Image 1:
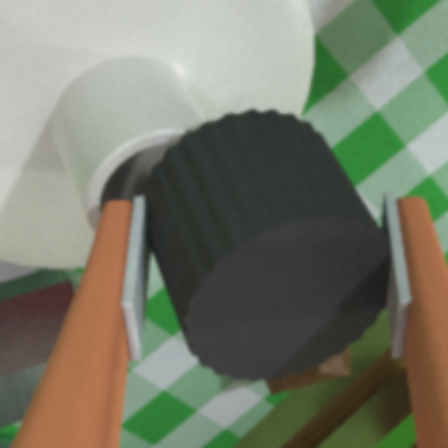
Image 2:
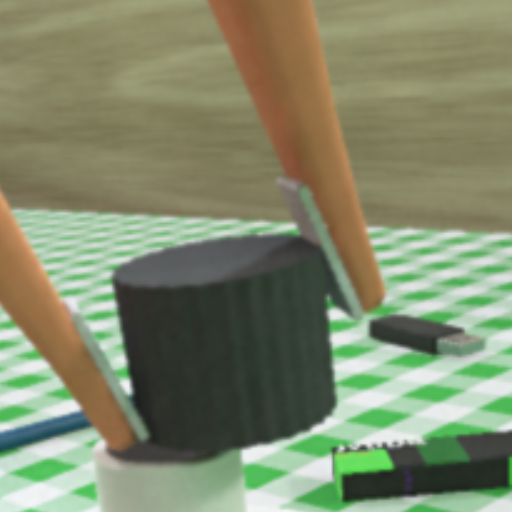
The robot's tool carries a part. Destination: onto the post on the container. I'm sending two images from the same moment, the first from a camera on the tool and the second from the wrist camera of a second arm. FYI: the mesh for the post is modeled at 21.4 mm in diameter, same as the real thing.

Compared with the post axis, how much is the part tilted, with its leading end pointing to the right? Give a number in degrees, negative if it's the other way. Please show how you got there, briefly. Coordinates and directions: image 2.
Leading end at [237, 414]
20 mm back along its center line: [217, 274]
If it were straight, that would be at [224, 272]
The difference has a component of 7.1 px to the left
At about 7.43 px/mm, that's 7.1 / 7.43 = 1.0 mm
Its tail end leans asin(1.0 / 20) = 3° that way, so its leading end points to the right
Answer: +3

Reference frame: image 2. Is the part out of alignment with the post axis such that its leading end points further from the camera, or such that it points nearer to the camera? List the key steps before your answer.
Leading end at [237, 414]
20 mm back along its center line: [217, 274]
If it were straight, that would be at [224, 272]
The difference has a component of 0.8 px nearer to the camera
At about 1.43 px/mm, that's 0.8 / 1.43 = 0.6 mm
Its tail end leans asin(0.6 / 20) = 2° that way, so its leading end points further from the camera
Answer: Further

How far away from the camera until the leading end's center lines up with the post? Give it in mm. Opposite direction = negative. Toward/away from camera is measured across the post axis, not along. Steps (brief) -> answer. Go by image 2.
Image 2: leading end at [237, 414], post at [165, 441]
Image 1: leading end at [238, 192], post at [160, 194]
Let g be the gap along the axis, d the offset away from image 2's camera, and s the offset to the right in image 2
s ≈ 10.4 mm
In image 2 it looks 2.7 mm out along the axis: 0.95 g + 0.32 d - 0.01 s = 2.7
In image 1 it looks 4.6 mm out along the axis: 0.68 g - 0.67 d + 0.32 s = 4.6
Solving: g = 2.7 mm, d = 0.8 mm
Answer: -0.8

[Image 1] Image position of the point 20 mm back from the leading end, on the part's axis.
[287, 291]

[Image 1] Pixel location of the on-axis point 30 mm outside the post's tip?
[238, 347]

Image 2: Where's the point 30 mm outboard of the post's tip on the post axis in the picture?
[141, 226]

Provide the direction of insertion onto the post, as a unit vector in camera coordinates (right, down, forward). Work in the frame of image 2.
[0.09, 0.91, 0.40]

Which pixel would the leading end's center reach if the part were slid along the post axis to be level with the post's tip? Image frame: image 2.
[238, 432]

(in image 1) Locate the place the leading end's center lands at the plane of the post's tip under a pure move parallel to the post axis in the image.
[231, 181]
